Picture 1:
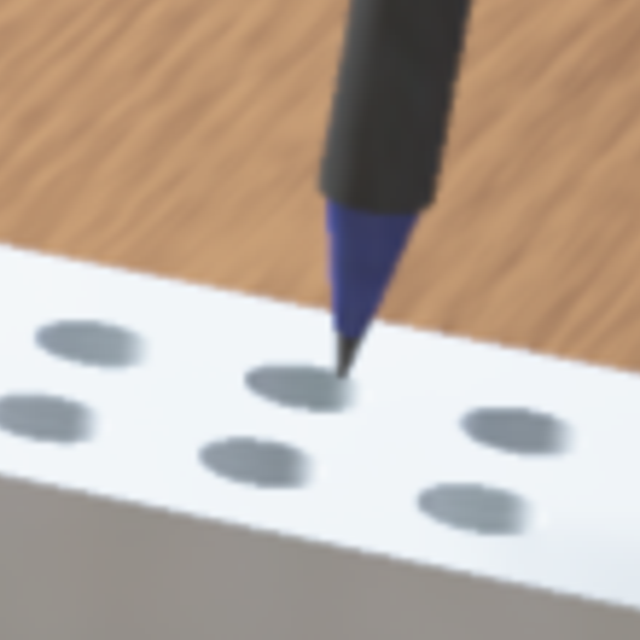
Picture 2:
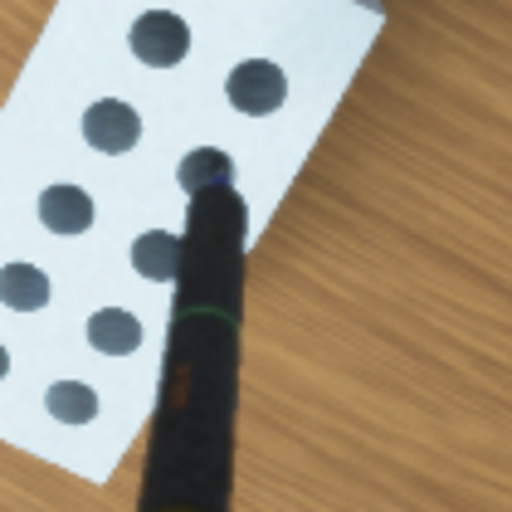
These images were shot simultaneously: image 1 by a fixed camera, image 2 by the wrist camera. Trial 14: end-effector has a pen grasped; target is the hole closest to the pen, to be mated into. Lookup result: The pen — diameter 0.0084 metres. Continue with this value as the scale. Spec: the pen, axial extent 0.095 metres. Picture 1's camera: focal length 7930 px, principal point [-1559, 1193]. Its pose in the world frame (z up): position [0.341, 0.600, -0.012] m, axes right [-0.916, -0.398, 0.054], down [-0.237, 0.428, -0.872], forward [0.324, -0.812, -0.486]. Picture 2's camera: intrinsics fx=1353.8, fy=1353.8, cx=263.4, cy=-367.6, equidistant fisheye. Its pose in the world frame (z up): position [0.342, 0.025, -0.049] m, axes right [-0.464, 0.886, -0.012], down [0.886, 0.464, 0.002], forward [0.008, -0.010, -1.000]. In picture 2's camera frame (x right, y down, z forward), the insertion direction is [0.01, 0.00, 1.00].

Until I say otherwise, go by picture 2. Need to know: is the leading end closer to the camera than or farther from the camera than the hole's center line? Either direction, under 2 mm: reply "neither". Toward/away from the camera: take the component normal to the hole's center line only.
Closer
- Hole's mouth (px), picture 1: [261, 463]
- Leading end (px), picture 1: [342, 376]
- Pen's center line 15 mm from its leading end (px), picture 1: [377, 182]
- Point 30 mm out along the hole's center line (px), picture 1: [330, 76]
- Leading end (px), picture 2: [221, 171]
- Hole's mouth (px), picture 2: [207, 174]
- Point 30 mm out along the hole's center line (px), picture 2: [195, 262]
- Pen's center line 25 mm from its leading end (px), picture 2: [213, 246]
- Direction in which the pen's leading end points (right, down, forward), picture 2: [0.01, 0.00, 1.00]
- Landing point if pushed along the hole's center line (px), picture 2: [224, 150]
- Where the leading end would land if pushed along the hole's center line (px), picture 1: [323, 478]
